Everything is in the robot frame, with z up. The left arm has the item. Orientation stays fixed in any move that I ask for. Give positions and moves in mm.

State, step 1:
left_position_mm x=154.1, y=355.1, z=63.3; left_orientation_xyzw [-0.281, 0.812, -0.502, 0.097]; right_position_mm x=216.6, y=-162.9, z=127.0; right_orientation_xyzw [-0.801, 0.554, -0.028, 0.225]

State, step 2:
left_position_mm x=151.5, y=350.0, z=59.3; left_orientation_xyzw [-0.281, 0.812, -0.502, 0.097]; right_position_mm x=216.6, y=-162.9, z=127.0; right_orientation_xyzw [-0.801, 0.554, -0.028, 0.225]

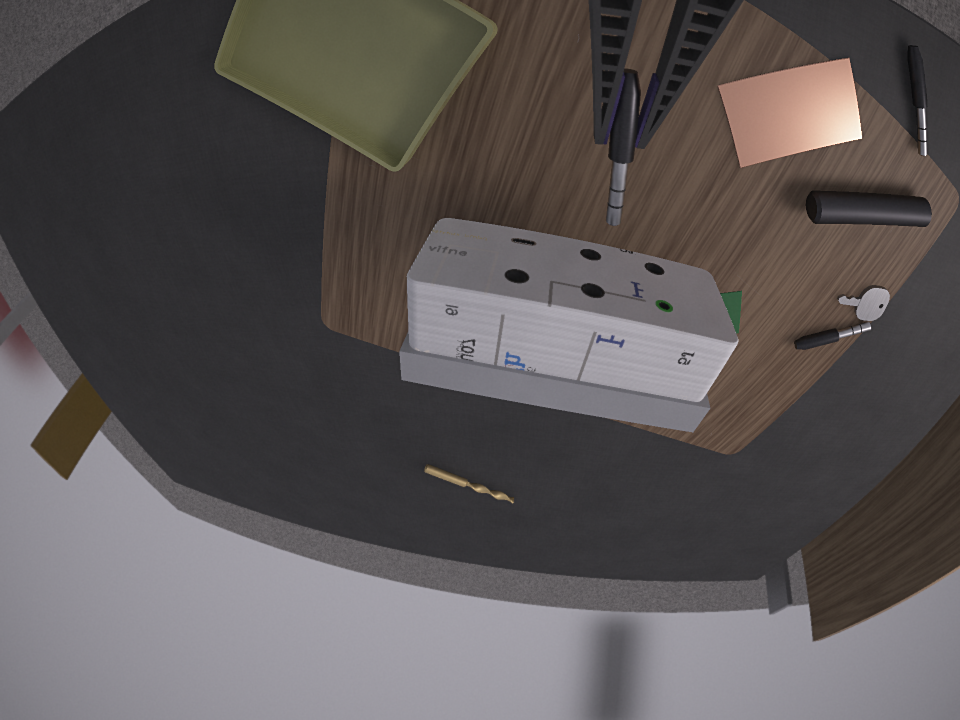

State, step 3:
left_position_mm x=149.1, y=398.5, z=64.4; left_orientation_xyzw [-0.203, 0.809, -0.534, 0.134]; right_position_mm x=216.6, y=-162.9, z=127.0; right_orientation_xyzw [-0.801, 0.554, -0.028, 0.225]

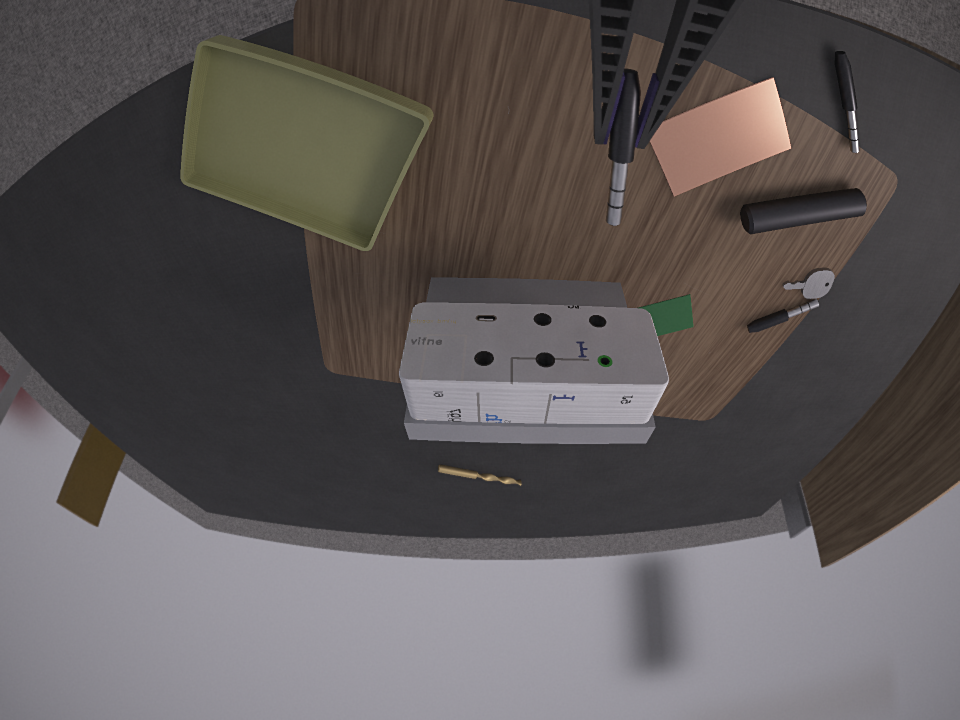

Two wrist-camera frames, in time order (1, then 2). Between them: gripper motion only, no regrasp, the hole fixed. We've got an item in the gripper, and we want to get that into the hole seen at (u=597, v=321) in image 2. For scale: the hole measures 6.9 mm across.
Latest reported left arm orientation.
[-0.203, 0.809, -0.534, 0.134]

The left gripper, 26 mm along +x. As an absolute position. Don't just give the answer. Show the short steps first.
Now at x=149.1, y=398.5, z=64.4
Move by x=26.0, y=0.0, z=0.0
x: 149.1 + 26.0 = 175.1
y: 398.5 + 0.0 = 398.5
z: 64.4 + 0.0 = 64.4
Answer: x=175.1, y=398.5, z=64.4
